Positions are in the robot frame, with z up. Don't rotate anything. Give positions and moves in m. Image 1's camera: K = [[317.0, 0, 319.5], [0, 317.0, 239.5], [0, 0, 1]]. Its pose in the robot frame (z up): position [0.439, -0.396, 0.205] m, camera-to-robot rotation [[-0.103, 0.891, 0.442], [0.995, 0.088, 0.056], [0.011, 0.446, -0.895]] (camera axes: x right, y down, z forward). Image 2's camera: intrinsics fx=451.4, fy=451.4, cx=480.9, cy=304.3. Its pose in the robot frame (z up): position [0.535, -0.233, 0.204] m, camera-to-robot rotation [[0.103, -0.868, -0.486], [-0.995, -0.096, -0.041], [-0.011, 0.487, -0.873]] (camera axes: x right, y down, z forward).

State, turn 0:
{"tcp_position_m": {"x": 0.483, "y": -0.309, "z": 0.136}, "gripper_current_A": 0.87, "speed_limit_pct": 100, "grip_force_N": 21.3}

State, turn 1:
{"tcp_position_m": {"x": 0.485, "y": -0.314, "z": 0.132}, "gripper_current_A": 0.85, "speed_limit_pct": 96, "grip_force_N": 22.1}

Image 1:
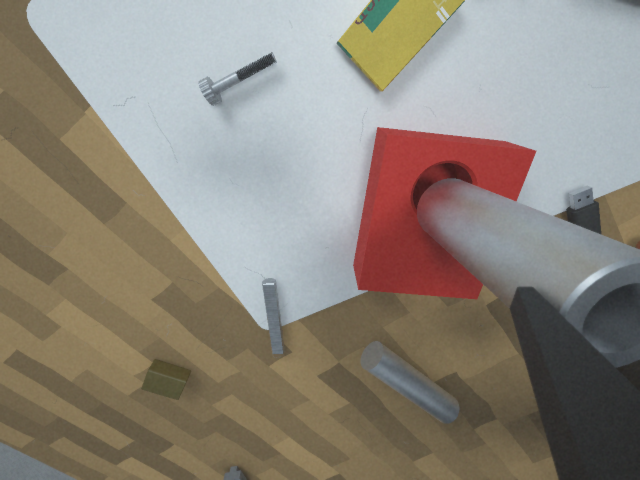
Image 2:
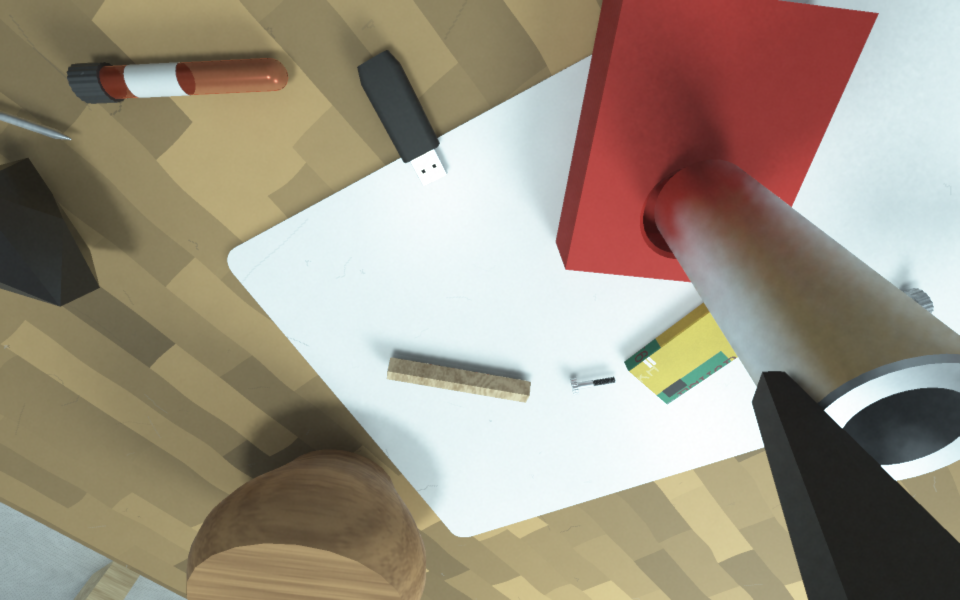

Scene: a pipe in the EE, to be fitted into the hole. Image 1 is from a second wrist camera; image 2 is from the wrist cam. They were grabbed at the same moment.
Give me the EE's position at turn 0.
{"x": 0.483, "y": -0.309, "z": 0.136}
